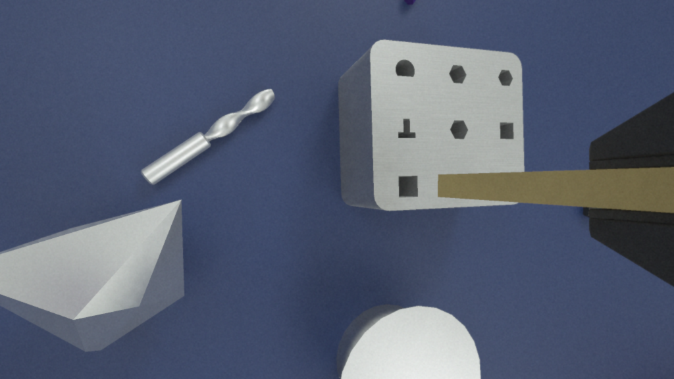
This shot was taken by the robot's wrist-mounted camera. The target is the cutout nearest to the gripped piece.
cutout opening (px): (408,186)
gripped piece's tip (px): (447,185)
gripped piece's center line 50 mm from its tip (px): (570,187)
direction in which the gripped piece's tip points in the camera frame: [-0.34, -0.02, 0.94]
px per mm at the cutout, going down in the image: 2.2
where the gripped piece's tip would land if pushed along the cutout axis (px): (409,186)
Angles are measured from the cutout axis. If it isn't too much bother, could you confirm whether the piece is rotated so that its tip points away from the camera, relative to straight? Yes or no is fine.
No
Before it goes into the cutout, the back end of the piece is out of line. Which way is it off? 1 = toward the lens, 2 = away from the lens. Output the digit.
2
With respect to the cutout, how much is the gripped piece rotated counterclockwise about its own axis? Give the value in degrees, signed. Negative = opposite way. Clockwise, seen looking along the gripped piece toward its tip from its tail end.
-1.7
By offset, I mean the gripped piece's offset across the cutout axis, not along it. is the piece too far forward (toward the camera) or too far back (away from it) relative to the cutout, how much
too far back, 0.8 mm
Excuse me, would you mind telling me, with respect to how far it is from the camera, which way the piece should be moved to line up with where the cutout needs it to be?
Nearer the camera
